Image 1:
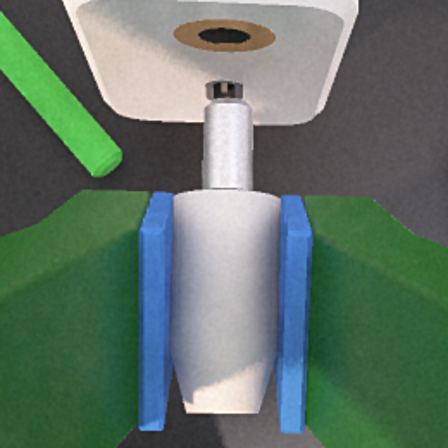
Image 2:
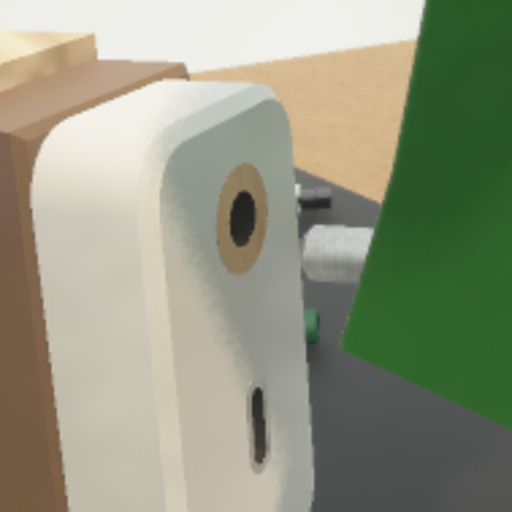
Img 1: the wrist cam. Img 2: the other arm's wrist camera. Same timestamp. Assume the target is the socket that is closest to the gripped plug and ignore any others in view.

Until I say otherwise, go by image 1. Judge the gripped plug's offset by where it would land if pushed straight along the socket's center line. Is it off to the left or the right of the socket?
right
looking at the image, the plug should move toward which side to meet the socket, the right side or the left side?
the left side
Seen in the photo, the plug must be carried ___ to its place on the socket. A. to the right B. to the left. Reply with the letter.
B
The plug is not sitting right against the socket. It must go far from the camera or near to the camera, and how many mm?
Near to the camera, by 3.2 mm.
